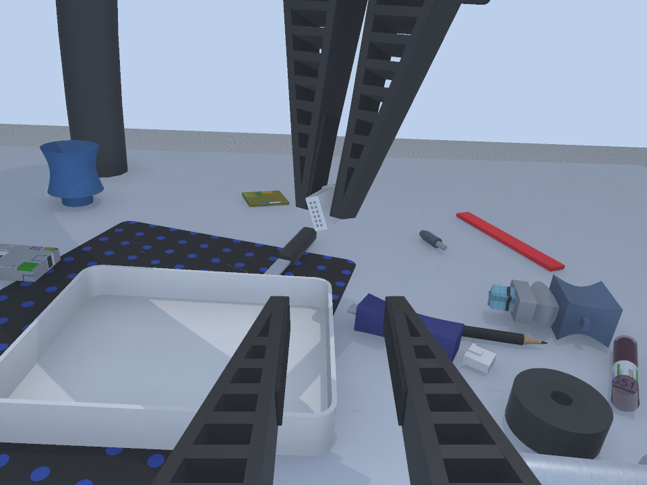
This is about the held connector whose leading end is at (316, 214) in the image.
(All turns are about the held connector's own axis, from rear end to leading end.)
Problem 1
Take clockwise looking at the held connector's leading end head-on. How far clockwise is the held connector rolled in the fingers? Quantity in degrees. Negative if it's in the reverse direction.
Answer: -22

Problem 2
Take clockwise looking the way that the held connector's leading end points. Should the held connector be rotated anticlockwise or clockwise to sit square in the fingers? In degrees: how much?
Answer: anticlockwise, 22°
